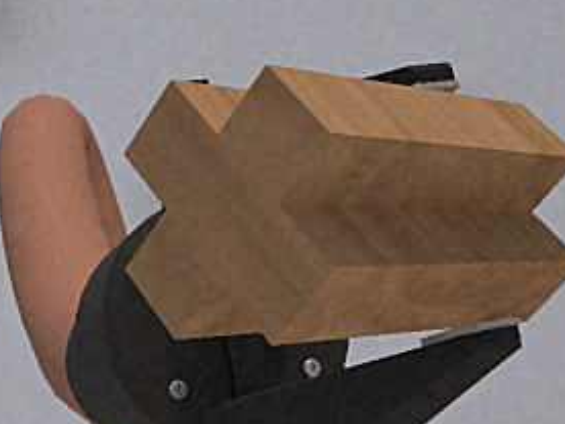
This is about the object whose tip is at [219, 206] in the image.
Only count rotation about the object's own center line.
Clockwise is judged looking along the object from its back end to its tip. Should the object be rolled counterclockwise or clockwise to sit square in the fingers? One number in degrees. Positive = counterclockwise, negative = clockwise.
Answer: +31

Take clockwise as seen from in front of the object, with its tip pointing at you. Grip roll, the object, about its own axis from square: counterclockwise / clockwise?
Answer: counterclockwise
